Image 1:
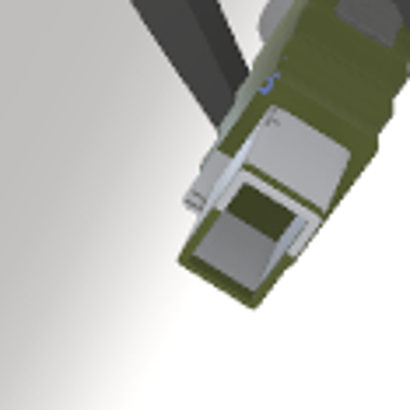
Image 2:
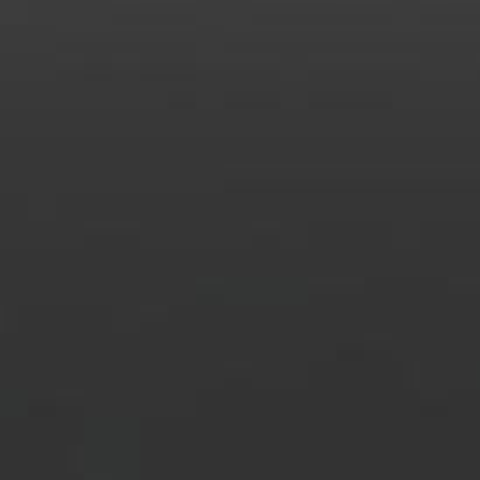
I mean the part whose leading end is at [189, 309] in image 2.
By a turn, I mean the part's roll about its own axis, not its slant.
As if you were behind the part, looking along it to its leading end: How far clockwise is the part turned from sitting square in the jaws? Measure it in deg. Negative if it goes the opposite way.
26

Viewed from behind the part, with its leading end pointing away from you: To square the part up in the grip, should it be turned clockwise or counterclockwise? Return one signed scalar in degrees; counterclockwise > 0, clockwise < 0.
26

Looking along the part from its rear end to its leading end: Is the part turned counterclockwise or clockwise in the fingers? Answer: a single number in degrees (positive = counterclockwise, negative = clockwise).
-26

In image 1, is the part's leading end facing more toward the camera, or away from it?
toward
